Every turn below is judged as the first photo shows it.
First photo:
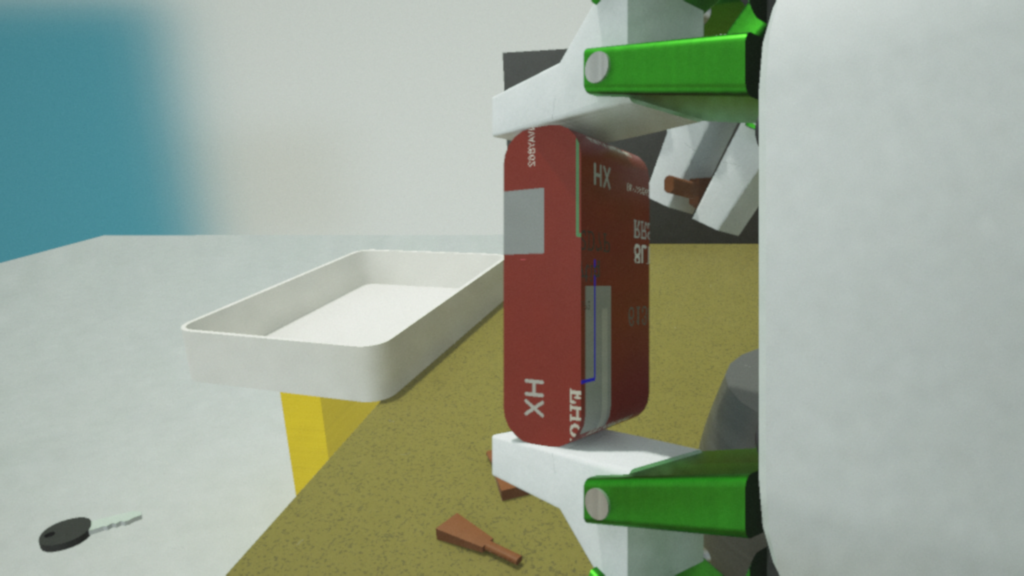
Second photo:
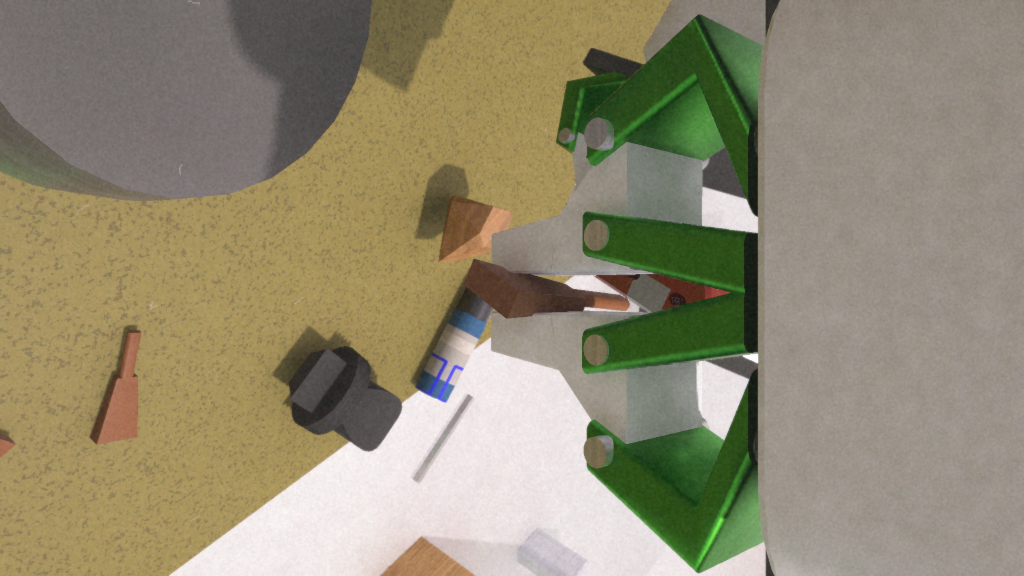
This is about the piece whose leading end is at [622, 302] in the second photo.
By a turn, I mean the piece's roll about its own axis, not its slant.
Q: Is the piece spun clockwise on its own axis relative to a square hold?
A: No

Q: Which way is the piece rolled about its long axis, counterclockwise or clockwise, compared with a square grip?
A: Counterclockwise
